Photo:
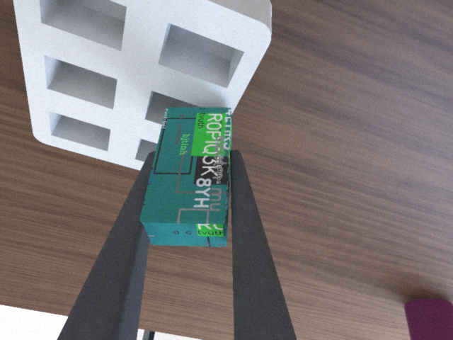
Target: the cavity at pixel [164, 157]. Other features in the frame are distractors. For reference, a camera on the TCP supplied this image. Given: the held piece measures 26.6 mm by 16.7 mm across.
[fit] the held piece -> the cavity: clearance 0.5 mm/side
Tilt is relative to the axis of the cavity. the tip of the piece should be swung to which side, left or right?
right

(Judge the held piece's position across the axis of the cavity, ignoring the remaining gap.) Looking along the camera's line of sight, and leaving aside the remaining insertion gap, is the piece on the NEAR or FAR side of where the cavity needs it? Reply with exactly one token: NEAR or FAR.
NEAR

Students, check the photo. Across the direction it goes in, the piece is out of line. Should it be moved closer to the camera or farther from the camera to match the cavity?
Farther

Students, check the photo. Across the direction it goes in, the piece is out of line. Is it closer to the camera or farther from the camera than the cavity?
Closer

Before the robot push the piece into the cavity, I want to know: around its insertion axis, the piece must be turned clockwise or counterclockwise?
Clockwise

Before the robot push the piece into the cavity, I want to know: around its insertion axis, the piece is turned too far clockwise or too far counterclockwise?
Too far counterclockwise

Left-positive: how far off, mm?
-12 mm

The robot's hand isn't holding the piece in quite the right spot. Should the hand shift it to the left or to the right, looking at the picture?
It should shift it to the left.

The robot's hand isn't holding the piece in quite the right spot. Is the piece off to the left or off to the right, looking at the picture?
It's off to the right.

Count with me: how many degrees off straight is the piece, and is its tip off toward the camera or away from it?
2.5 degrees, away from the camera.

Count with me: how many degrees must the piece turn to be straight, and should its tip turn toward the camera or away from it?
2.5 degrees, toward the camera.

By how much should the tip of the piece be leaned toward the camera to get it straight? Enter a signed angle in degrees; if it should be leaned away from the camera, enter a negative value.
2.5°
